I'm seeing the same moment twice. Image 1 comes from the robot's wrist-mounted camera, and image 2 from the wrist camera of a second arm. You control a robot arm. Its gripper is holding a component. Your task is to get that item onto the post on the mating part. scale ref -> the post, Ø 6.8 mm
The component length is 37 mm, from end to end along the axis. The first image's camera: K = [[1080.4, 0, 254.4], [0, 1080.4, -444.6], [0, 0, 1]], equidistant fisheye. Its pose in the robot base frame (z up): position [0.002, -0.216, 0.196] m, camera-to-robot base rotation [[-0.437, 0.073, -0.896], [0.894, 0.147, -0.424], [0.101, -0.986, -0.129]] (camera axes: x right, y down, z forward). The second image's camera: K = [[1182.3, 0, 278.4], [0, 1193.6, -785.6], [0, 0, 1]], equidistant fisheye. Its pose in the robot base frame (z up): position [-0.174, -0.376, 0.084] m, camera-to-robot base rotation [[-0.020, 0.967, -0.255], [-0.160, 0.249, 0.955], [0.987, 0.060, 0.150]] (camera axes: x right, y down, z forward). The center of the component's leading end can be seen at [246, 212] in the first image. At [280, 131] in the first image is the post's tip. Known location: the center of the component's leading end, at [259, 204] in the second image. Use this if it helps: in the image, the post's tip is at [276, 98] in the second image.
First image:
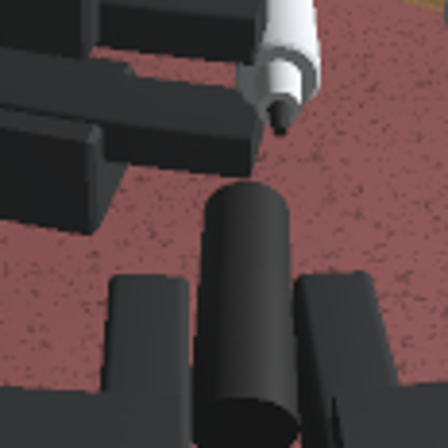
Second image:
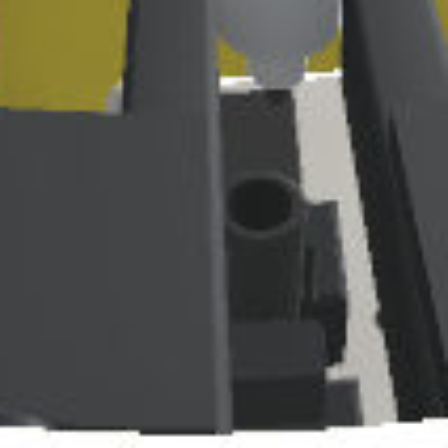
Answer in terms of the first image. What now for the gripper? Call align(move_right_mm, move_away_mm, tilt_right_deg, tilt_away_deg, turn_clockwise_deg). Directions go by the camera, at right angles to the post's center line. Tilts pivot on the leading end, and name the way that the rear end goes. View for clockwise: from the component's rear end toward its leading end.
align(4.5, -1.7, 0, 0, 0)

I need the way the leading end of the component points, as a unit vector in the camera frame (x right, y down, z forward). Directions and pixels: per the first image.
[0.00, -0.05, 1.00]

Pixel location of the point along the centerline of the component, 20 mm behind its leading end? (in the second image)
[259, 279]

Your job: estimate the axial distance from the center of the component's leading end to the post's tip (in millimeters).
16 mm

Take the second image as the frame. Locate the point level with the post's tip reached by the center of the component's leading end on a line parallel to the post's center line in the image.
[260, 130]

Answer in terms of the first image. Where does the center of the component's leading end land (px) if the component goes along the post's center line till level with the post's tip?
[247, 142]

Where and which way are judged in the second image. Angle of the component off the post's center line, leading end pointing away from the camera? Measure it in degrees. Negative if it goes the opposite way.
0
